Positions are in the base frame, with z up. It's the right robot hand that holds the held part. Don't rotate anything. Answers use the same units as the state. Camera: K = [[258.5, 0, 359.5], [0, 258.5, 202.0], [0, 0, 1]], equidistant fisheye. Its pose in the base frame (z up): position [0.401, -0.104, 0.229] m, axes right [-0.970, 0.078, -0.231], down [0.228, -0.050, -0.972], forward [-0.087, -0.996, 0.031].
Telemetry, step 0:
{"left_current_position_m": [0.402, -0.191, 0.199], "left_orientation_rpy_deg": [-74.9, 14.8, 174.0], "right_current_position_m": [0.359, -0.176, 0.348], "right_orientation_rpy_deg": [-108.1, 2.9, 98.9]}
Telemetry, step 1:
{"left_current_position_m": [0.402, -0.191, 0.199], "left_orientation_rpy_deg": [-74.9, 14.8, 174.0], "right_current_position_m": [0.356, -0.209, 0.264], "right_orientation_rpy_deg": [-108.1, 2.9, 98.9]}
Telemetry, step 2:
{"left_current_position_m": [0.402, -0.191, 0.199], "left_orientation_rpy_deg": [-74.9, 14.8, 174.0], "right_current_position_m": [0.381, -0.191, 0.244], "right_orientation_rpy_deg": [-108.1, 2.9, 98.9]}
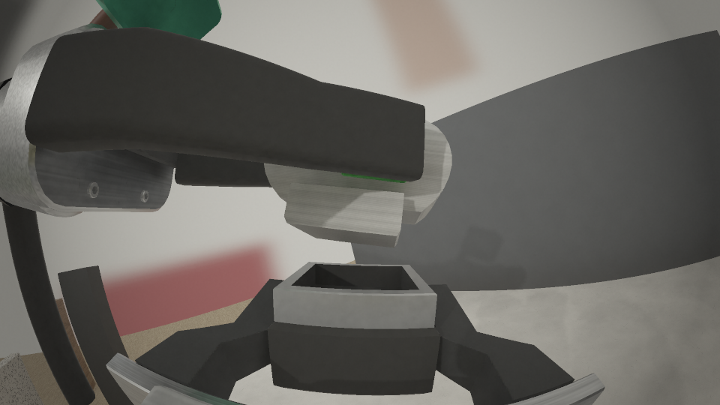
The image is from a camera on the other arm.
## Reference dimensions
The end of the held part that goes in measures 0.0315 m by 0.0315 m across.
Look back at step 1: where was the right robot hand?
[0.356, -0.209, 0.264]
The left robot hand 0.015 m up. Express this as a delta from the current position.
[0.000, 0.000, 0.015]
